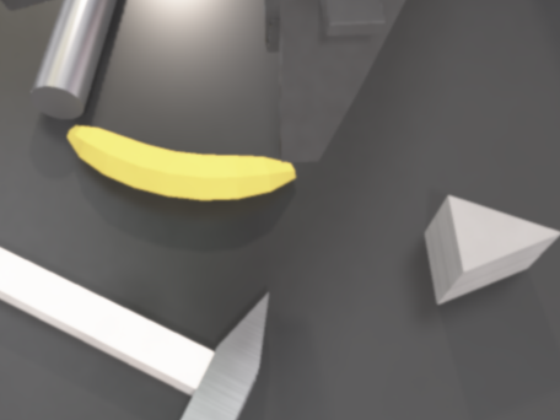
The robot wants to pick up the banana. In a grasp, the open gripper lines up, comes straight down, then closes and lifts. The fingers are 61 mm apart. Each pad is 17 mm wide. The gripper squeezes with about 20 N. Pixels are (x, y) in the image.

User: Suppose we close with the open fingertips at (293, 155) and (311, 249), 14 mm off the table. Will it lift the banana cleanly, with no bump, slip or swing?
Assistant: No
